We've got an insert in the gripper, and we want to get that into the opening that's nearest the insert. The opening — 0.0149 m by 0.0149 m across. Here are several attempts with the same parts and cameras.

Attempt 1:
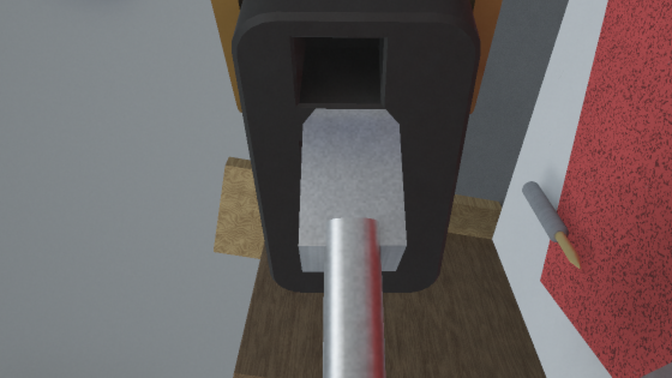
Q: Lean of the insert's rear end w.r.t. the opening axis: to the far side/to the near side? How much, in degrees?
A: 17° to the far side
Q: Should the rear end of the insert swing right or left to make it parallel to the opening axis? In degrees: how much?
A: 2° left
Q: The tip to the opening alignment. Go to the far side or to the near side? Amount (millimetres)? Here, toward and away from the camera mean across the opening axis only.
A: 2 mm to the far side
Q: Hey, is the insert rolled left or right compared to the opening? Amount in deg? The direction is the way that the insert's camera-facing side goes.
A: 2° right
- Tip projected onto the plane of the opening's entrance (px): (350, 67)

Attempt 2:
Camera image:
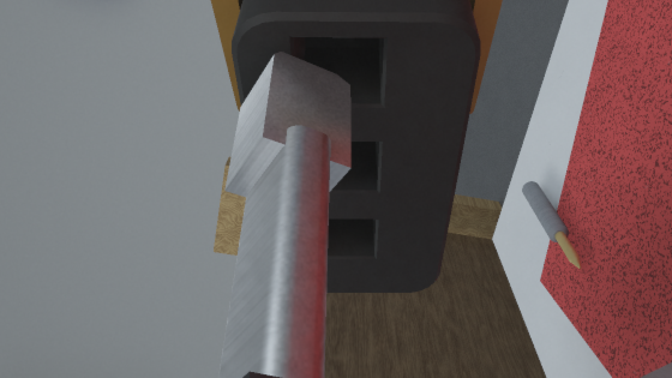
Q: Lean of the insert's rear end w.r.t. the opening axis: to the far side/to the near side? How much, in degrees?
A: 2° to the far side
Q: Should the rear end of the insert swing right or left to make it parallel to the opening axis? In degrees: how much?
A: 1° left
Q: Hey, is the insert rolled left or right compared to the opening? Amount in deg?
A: 30° right
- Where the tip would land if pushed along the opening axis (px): (297, 72)

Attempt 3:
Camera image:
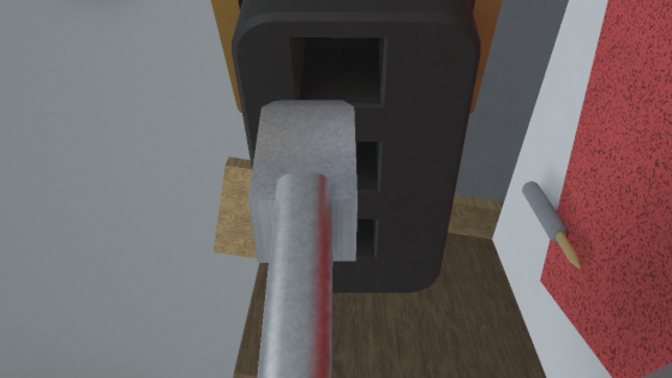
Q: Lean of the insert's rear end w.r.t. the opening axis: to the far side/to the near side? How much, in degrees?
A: 1° to the near side
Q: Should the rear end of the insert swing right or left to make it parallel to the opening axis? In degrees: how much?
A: 2° left
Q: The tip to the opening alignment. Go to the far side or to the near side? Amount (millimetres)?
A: 1 mm to the near side
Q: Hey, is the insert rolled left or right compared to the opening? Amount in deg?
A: 1° right
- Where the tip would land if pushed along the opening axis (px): (314, 76)

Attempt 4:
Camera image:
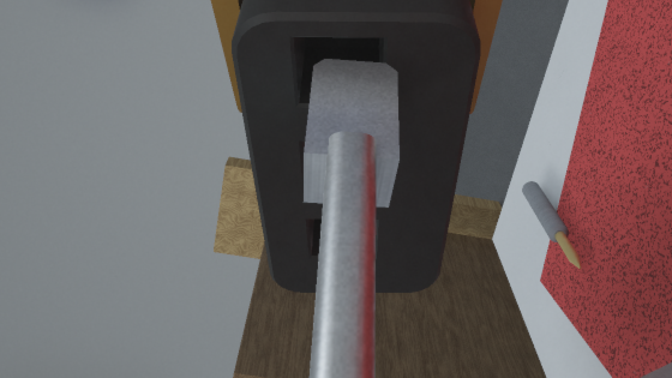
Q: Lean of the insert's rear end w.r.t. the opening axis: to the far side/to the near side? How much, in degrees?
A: 7° to the far side
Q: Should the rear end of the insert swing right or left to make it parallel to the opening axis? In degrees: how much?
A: 1° right
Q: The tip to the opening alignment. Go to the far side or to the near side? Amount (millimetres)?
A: 1 mm to the near side
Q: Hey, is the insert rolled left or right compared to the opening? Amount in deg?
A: 4° right
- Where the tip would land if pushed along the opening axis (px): (353, 77)

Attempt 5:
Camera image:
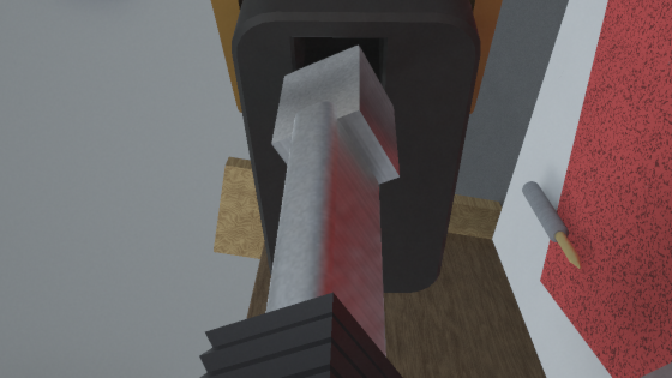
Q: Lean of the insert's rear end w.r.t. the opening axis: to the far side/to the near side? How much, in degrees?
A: 7° to the near side
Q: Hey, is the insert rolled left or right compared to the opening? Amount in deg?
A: 26° left
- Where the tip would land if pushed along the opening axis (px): (340, 74)

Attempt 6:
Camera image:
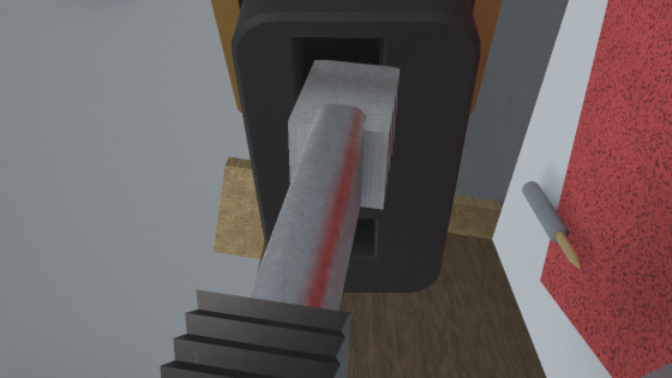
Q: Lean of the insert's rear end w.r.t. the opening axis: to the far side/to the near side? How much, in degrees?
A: 10° to the near side
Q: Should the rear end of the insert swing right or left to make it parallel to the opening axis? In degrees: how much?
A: 9° right
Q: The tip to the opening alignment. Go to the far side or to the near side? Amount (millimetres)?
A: 0 mm
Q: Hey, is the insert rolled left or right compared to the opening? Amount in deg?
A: 1° right
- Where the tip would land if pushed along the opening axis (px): (358, 73)

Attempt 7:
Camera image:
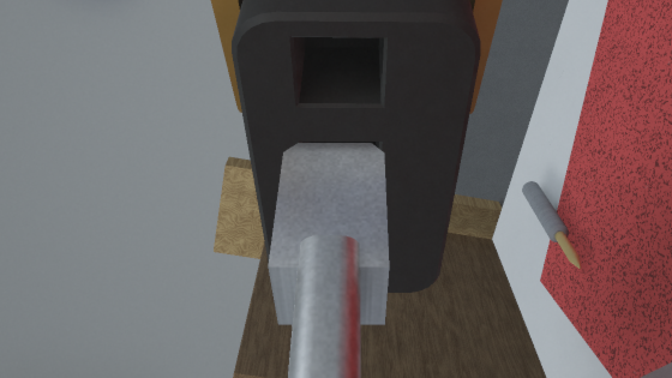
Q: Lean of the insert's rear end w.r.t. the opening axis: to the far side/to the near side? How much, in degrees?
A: 0°
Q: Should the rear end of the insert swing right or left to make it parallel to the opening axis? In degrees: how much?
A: 0°
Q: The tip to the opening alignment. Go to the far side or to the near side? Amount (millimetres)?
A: 0 mm
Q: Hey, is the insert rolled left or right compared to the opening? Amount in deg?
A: 0°
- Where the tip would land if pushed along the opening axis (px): (339, 74)

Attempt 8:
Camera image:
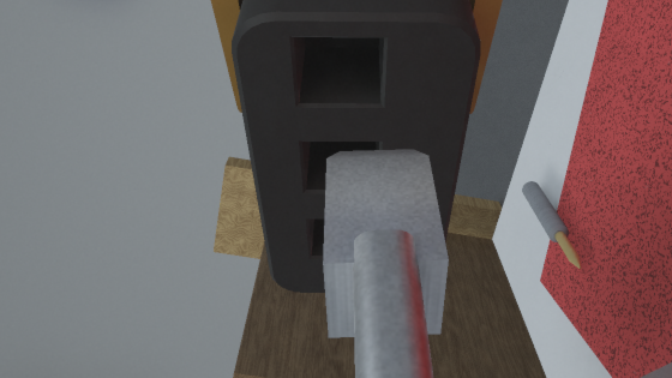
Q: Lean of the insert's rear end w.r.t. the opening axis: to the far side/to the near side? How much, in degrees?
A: 8° to the near side
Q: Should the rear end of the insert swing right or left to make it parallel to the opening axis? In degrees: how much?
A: 1° left
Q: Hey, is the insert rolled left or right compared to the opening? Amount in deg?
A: 1° left
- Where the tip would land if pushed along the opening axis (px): (373, 74)
